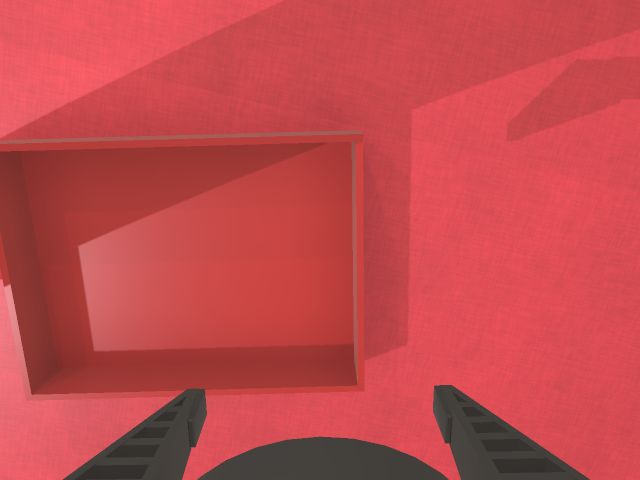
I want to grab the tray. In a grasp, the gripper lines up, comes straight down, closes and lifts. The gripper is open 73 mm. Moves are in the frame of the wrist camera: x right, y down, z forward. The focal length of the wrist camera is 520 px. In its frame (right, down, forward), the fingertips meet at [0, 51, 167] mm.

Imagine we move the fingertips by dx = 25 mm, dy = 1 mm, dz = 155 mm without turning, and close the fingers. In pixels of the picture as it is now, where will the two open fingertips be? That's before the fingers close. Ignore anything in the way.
[301, 324] and [418, 323]

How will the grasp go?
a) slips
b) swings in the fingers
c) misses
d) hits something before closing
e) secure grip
e

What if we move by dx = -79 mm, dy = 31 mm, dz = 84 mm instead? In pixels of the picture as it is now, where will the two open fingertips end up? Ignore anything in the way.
[80, 412] and [232, 410]

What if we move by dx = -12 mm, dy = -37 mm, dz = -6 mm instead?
[163, 288] and [398, 284]

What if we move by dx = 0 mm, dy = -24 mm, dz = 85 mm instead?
[244, 298] and [394, 296]
